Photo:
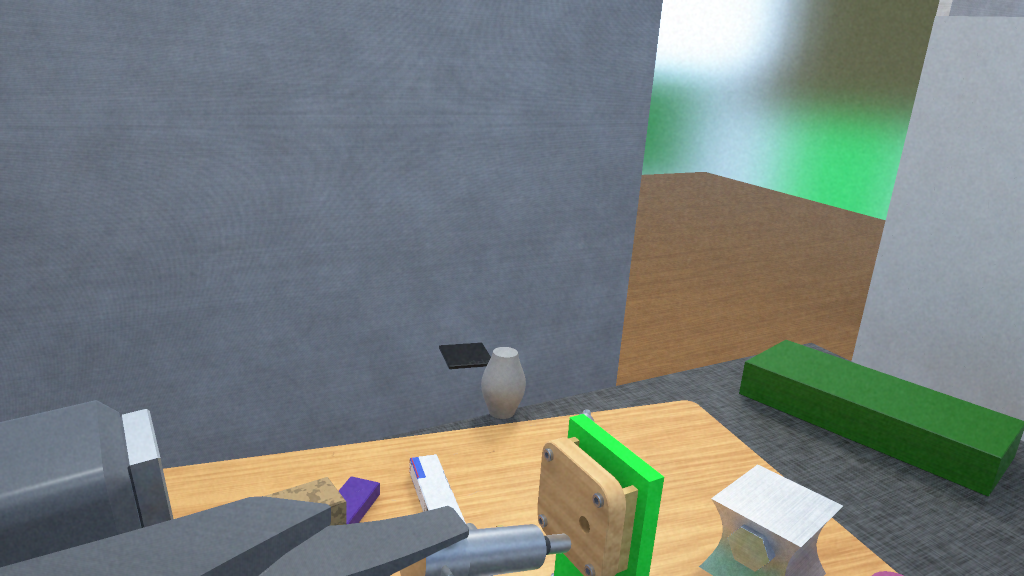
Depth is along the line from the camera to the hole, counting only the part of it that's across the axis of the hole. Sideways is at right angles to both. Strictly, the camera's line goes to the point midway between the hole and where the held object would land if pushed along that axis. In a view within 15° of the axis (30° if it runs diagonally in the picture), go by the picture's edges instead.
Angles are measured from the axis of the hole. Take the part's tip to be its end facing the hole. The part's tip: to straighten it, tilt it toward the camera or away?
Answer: Toward, by 10°.

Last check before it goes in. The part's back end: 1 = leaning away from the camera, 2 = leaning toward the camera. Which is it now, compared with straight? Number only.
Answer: 2

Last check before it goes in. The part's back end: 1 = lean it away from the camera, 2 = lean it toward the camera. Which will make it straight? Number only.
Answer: 1

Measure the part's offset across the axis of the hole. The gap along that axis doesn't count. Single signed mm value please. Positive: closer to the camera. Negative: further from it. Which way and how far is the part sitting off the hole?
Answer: 8

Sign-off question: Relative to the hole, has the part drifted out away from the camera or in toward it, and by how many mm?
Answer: In toward the camera, 8 mm

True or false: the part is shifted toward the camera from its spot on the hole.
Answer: True

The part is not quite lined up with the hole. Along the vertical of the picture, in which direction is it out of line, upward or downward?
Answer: Downward

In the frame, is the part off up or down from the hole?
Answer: down

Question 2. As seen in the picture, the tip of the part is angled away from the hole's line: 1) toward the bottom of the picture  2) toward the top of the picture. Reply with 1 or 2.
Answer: 1
